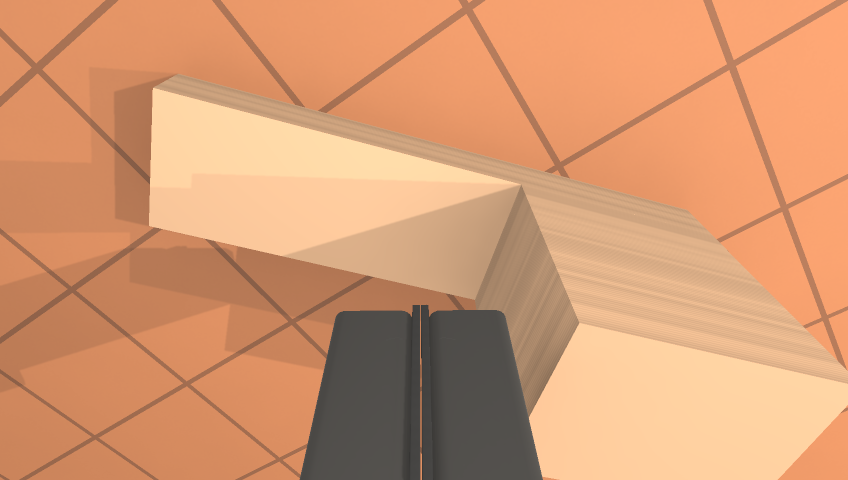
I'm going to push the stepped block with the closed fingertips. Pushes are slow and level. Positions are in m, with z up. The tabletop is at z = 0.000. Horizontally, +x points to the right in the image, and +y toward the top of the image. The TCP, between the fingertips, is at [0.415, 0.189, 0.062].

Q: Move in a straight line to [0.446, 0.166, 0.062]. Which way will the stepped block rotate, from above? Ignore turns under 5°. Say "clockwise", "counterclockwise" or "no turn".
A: counterclockwise
